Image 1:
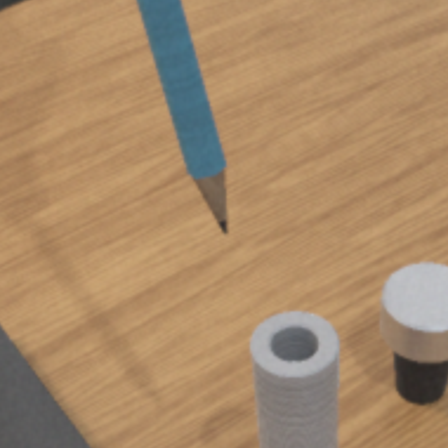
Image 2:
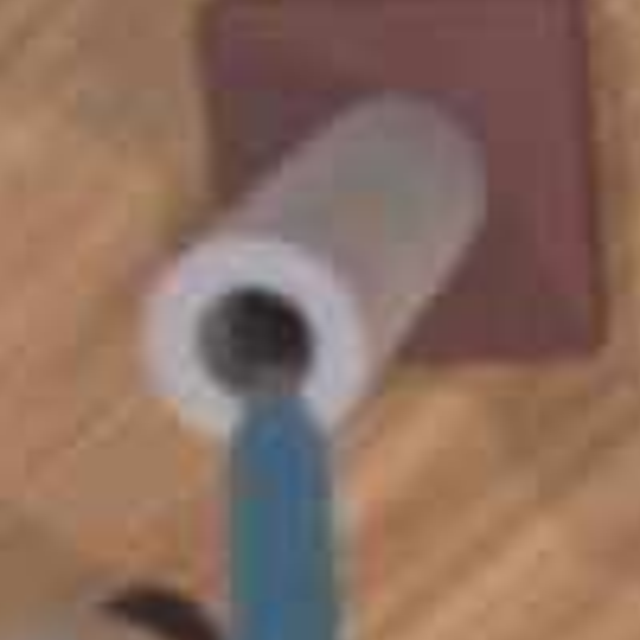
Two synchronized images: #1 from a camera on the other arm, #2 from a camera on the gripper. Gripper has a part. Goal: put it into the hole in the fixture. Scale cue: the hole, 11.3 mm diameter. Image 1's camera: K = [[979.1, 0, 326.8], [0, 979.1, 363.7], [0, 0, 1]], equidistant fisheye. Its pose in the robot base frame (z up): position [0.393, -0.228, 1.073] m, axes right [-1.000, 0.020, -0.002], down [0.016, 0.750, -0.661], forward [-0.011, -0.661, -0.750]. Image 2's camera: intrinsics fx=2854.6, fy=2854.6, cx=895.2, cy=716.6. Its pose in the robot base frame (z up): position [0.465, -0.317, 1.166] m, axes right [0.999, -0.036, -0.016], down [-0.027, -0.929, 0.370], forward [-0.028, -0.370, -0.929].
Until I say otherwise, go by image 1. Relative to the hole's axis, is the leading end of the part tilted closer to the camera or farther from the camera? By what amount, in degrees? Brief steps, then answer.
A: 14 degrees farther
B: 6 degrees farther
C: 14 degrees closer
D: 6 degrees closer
If it were straight, the part would be seen about 49° from end-on
It's seen about 63° from end-on
Its back end leans 63 - 49 = 14° farther from the camera, so its leading end points closer to the camera
So: C
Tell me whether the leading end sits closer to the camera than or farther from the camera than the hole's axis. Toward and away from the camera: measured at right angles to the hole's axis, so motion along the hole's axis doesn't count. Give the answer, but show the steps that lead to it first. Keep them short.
Image 1: leading end at [226, 234], hole at [294, 342]
Image 2: leading end at [275, 358], hole at [254, 346]
Let g be the gap along the axis, d the offset away from image 1's camera, and s the offset to the right in image 1
s ≈ -12.9 mm
In image 1 it looks 21.7 mm out along the axis: 0.68 g + 0.73 d + 0.03 s = 21.7
In image 2 it looks 1.8 mm across the axis (right is positive): 0.77 d - 0.64 s = 1.8
Solving: g = 41.5 mm, d = -8.4 mm
So: Closer
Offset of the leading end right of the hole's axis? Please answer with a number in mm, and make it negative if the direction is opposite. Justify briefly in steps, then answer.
Leading end at [226, 234], hole at [294, 342]
Gap along the axis ≈ 41.7 mm
Pushed straight in, it lands at [240, 373]
Its miss has a component of 56.3 px left
Scale that way ≈ 4.36 px/mm
Offset = 56.3 / 4.36 = 12.9 mm
So: -12.9
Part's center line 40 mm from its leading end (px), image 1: [171, 44]
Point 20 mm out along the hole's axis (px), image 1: [292, 279]
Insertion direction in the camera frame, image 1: [0.00, 0.66, 0.75]
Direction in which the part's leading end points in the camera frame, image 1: [0.20, 0.79, 0.58]
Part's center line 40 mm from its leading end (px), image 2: [281, 620]
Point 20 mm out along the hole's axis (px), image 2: [202, 404]
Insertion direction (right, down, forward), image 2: [0.02, -0.37, 0.93]
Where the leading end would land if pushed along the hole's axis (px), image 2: [373, 244]
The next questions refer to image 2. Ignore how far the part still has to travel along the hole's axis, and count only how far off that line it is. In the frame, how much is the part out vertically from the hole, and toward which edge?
9.8 mm, toward the top edge
